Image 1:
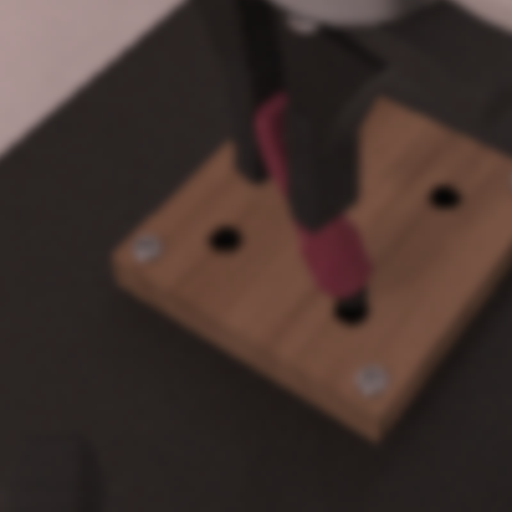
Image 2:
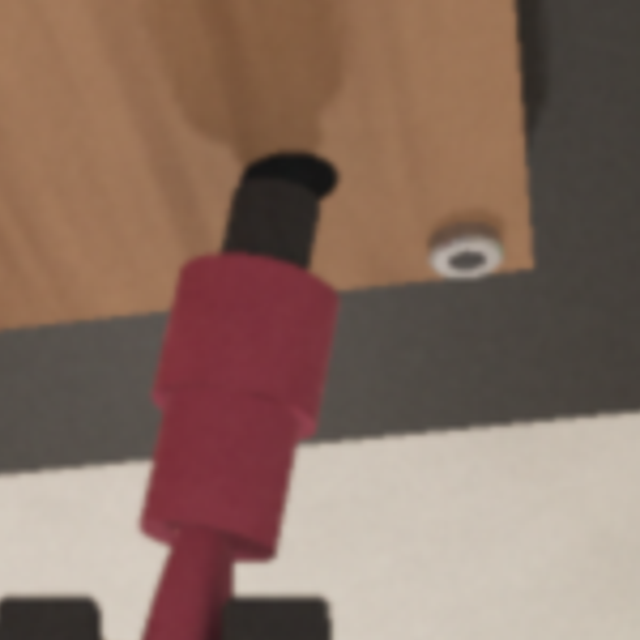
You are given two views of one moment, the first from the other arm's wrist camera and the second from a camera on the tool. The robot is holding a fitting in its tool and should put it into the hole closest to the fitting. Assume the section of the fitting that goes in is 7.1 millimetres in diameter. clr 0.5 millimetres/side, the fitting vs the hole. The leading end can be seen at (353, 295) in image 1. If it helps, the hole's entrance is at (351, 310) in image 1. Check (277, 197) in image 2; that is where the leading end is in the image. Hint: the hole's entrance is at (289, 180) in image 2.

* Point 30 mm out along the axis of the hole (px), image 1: (353, 219)
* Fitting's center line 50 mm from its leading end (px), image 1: (280, 129)
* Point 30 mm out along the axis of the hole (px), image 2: (309, 529)
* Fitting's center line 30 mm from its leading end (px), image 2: (200, 571)
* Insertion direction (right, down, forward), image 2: [0.00, -0.82, 0.57]
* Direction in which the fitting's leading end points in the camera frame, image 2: [0.21, -0.89, 0.40]
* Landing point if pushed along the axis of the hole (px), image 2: (276, 169)
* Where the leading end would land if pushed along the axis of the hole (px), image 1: (353, 303)
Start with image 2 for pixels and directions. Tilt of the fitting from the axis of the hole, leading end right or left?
Right
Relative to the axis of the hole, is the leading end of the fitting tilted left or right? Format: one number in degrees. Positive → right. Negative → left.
13
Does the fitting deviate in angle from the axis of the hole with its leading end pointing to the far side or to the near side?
Near side
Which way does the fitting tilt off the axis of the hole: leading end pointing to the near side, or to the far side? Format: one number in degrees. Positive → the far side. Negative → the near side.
-9
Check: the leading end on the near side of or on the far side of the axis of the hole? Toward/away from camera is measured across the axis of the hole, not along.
Near side
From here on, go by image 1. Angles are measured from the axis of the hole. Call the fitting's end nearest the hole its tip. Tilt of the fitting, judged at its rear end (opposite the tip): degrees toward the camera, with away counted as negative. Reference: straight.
-2°
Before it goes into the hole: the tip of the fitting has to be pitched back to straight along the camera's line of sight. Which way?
Away from the lens
